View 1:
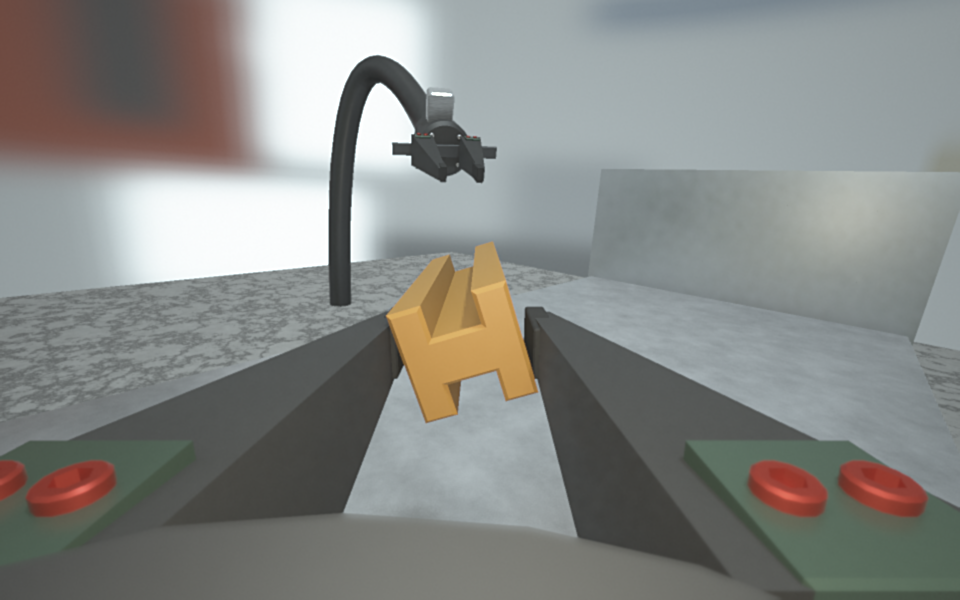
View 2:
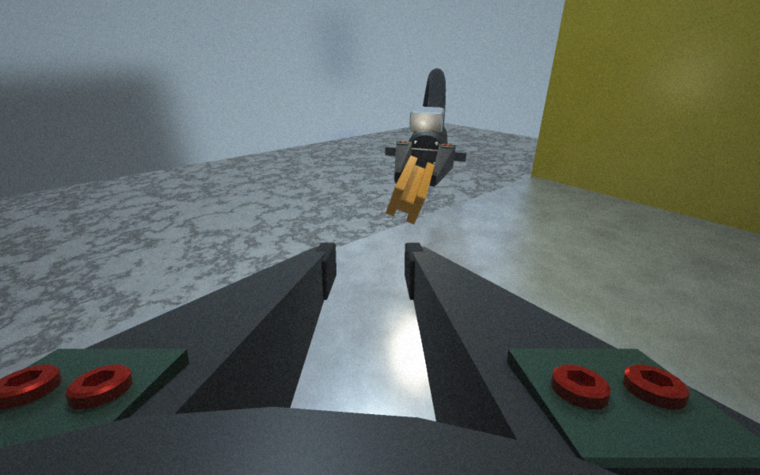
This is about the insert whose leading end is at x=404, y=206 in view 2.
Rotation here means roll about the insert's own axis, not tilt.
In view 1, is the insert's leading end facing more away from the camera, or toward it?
away
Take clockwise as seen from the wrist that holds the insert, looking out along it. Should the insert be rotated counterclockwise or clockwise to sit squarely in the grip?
clockwise
